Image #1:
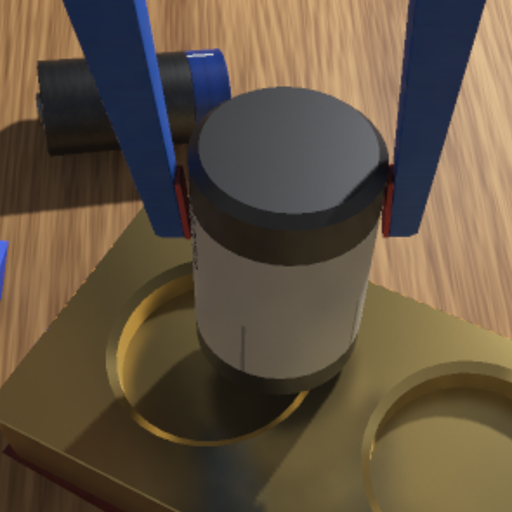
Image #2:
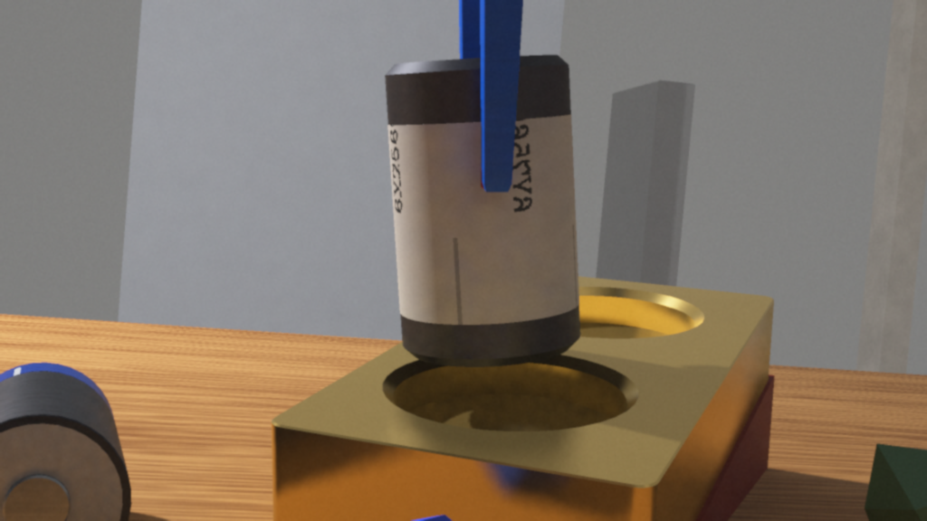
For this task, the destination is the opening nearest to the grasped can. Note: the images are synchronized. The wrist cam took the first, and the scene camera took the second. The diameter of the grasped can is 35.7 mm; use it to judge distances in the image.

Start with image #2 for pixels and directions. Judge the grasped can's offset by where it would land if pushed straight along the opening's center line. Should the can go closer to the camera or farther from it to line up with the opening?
Closer

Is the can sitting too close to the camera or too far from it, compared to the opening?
Too far

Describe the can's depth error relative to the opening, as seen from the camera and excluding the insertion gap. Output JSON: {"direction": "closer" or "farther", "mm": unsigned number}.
{"direction": "farther", "mm": 13.9}

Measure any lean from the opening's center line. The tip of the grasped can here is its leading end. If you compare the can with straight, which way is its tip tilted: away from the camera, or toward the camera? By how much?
Toward the camera, 4 degrees

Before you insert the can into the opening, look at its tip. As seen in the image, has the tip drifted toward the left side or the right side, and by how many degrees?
The right side, 4 degrees

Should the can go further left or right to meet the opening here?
right

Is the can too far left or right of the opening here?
left

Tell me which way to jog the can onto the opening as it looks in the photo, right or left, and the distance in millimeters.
Right, 3.7 millimeters
